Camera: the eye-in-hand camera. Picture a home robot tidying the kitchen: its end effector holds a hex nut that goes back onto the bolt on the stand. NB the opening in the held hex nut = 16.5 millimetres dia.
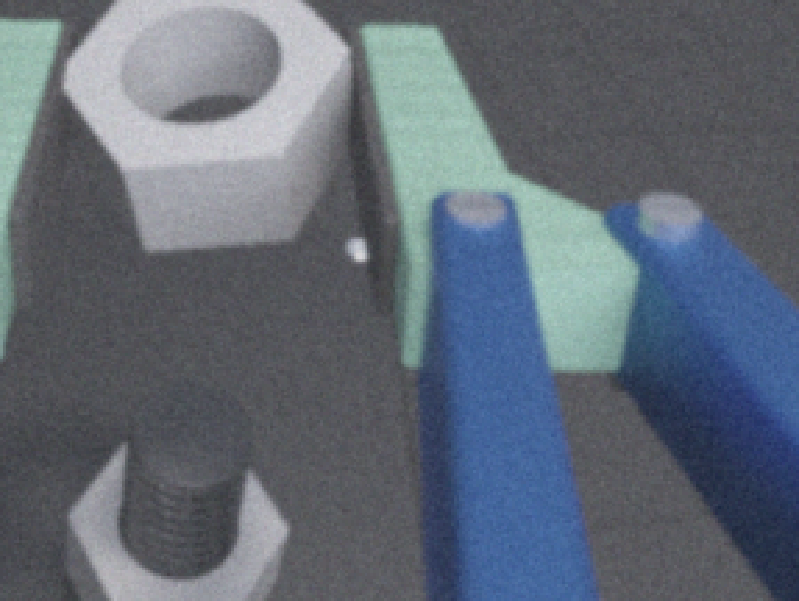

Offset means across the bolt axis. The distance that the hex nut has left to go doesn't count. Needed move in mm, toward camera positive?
7 mm
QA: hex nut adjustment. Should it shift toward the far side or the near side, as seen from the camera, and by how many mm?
Near side, 7 mm
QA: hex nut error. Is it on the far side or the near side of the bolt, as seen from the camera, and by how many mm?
Far side, 7 mm
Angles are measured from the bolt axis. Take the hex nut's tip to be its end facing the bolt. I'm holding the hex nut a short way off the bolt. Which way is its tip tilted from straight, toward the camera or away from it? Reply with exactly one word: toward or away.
away
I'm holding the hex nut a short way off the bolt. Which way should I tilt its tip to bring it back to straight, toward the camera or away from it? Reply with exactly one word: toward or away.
toward
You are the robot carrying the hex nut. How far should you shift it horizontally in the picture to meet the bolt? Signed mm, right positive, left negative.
+2 mm
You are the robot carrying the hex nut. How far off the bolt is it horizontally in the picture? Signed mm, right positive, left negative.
-2 mm
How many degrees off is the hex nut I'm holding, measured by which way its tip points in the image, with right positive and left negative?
12°
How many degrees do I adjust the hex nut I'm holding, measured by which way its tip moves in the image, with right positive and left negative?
-12°
